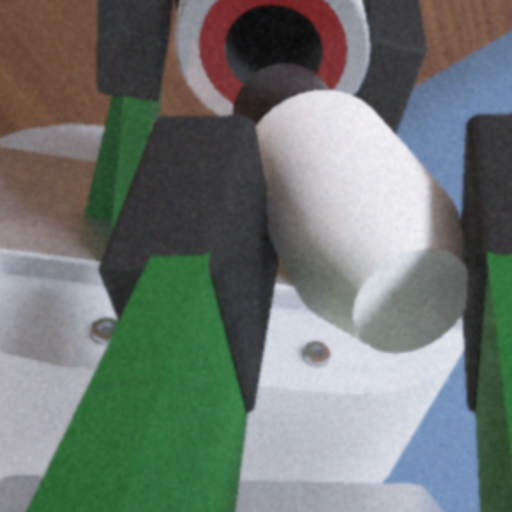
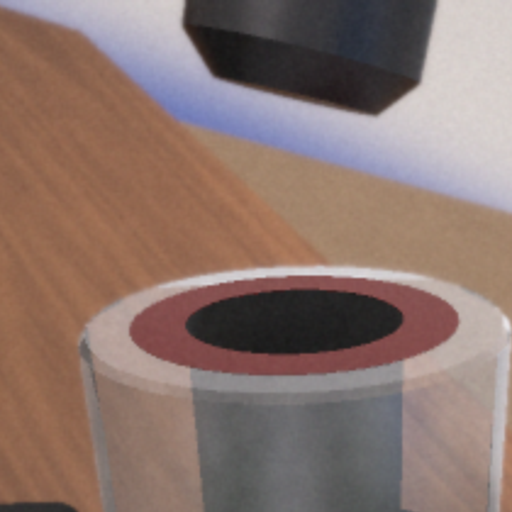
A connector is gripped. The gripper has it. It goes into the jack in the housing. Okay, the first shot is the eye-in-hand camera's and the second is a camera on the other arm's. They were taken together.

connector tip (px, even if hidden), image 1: [279, 107]
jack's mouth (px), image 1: [274, 51]
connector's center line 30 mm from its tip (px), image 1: [376, 249]
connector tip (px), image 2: [295, 97]
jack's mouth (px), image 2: [294, 320]
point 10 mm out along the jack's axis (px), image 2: [285, 104]
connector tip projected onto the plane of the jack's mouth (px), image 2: [304, 327]
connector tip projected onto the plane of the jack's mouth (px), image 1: [277, 62]
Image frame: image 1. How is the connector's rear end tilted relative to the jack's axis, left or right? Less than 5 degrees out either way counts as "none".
right
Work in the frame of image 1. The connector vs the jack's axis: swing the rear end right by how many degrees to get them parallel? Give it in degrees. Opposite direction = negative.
-14
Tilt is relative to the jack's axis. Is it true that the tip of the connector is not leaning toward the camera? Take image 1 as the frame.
Yes
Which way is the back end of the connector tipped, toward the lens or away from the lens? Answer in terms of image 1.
Toward the lens
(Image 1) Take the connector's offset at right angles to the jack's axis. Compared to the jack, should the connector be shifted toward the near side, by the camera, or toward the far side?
Toward the near side, 1.4 mm.
